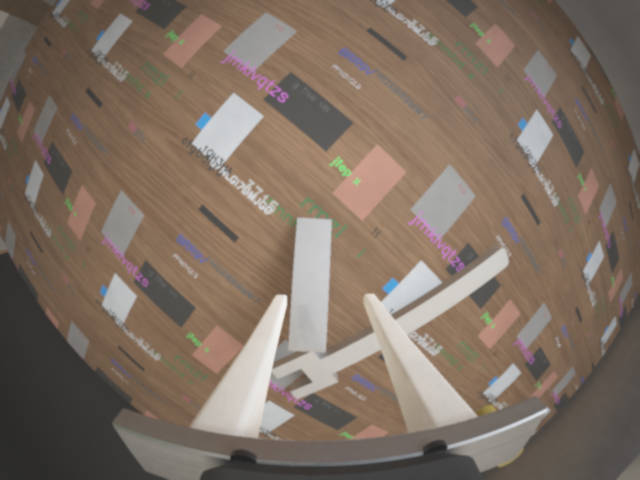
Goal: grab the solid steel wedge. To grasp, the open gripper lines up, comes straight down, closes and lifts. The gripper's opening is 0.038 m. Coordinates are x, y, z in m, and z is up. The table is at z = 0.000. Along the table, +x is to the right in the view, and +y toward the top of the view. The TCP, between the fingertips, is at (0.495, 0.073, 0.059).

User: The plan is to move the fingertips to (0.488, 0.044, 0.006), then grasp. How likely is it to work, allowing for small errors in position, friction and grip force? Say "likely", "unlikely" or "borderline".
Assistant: likely
